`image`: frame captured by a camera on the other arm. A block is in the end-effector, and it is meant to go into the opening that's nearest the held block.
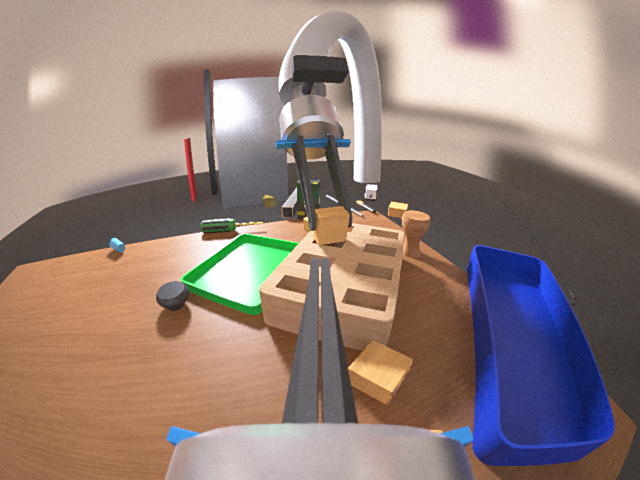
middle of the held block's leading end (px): [329, 239]
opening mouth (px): [329, 241]
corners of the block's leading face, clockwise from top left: [314, 237], [339, 233], [345, 241], [318, 245]
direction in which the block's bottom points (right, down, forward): [-0.05, 0.82, 0.56]
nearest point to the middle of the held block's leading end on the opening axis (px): [329, 240]
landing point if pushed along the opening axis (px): [329, 240]
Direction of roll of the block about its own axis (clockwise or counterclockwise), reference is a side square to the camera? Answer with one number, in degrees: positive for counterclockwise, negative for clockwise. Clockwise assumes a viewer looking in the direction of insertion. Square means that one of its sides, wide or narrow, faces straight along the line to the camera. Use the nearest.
22
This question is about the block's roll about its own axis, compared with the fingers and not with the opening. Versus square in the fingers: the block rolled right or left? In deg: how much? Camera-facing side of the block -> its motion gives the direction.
right, 6 deg
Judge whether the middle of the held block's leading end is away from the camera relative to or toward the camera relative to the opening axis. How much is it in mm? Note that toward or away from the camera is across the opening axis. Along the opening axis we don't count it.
Unclear from this view: somewhere between 4.0 mm toward and 7.0 mm away. I'd look again from closer, or from another side.
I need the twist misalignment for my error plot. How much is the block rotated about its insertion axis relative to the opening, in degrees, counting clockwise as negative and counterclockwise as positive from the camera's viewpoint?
38°
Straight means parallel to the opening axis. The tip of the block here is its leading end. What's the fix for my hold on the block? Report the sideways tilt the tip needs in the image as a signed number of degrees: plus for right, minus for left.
3°
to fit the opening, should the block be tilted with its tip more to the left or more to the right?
right
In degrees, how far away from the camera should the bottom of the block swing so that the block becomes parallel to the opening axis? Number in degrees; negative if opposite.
-8
